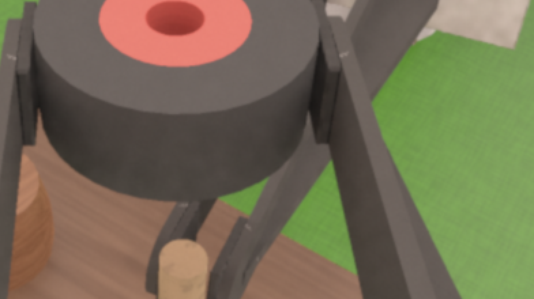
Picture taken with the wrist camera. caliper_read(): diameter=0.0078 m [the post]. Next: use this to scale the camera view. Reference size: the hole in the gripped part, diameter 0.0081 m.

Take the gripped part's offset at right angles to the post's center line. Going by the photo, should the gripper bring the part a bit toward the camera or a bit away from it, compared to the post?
A bit toward the camera, 5.1 mm.
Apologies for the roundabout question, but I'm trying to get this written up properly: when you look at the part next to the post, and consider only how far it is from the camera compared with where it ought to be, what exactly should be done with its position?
Move it closer to the camera
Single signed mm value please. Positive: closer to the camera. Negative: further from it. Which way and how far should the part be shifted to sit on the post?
5.1
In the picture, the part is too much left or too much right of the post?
Too much left
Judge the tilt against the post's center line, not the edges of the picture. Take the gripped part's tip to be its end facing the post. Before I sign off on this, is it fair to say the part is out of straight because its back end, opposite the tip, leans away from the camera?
Yes
